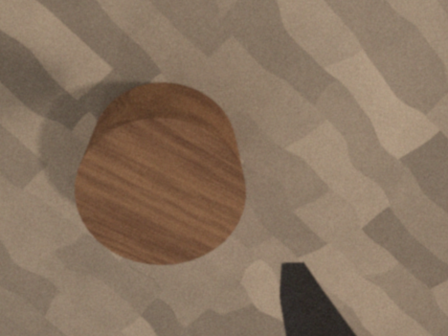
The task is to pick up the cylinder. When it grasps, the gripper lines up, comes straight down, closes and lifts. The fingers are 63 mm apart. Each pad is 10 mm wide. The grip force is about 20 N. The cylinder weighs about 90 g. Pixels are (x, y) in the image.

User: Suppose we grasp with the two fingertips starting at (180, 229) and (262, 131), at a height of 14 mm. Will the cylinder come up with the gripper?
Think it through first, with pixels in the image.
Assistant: Way in: a finger hits the cylinder at (169, 263).
Answer: No.
